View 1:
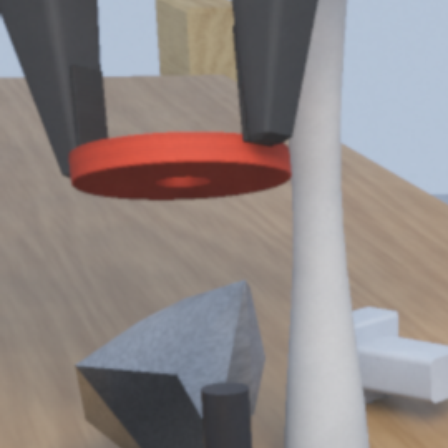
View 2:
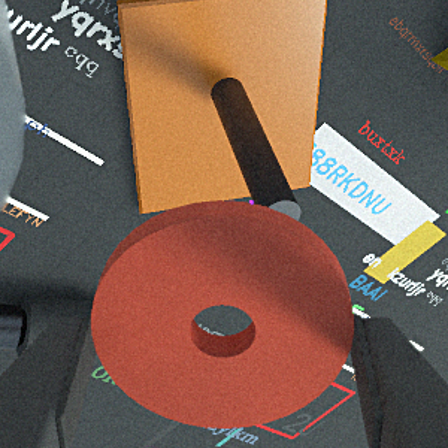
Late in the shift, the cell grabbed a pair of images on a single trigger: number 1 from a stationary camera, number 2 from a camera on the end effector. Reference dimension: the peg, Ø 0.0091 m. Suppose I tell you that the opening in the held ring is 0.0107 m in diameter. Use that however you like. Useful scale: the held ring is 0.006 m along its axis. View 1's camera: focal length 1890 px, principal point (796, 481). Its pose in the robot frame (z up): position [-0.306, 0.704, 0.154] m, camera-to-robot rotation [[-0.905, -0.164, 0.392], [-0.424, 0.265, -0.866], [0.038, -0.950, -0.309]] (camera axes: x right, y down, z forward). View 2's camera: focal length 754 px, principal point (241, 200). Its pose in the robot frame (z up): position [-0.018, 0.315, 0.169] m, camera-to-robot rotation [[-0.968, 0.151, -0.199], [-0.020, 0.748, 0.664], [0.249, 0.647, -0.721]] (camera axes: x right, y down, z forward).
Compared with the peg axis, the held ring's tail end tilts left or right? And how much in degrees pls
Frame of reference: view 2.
left, 10.0°
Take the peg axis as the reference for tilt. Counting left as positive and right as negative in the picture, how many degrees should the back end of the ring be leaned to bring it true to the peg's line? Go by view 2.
-10.0°
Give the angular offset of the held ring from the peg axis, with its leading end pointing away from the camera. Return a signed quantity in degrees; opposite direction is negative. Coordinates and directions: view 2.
17.0
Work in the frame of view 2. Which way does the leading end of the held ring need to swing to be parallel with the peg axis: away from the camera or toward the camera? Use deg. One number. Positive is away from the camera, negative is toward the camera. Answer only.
-17.0
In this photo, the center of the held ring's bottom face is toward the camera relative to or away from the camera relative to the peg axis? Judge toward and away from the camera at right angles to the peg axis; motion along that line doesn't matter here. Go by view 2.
toward
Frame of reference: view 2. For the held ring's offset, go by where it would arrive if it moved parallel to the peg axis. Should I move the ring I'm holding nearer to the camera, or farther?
I should move it farther.
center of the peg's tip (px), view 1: (224, 388)
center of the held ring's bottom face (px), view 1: (183, 182)
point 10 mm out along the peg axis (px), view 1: (222, 338)
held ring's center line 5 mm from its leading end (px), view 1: (181, 157)
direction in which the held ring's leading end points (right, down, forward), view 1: [0.09, 1.00, 0.00]
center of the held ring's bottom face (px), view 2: (223, 310)
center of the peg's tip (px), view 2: (281, 216)
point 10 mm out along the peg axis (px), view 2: (294, 247)
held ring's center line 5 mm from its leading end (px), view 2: (222, 329)
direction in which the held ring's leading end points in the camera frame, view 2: [0.00, -0.47, 0.88]
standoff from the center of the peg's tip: 35.9 mm
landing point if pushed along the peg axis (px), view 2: (182, 176)
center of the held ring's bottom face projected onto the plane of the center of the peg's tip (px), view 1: (194, 356)
